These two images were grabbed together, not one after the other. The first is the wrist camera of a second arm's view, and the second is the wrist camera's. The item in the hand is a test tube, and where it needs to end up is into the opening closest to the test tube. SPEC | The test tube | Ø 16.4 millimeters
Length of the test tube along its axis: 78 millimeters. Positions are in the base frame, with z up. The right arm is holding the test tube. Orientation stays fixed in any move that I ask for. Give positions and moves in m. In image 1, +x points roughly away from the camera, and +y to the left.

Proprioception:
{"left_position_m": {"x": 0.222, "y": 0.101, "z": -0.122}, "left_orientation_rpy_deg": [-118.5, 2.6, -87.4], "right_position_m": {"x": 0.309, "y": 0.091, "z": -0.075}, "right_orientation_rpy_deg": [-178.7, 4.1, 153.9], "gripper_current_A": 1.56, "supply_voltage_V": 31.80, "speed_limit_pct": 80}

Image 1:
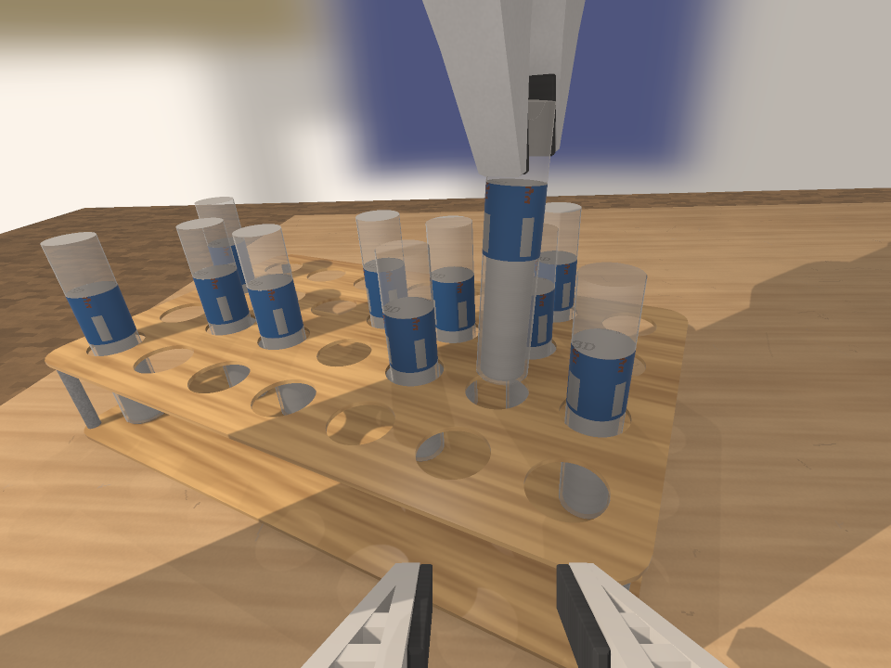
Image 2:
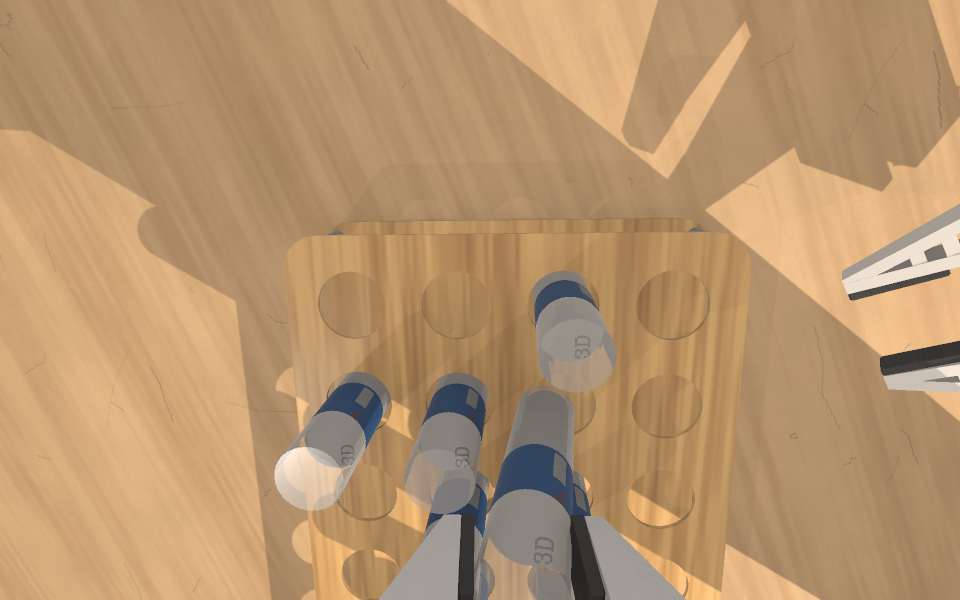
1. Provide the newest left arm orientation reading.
[-118.5, 2.6, -87.4]
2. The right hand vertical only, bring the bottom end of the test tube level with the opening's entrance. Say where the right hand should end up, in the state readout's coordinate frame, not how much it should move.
{"x": 0.309, "y": 0.091, "z": -0.078}
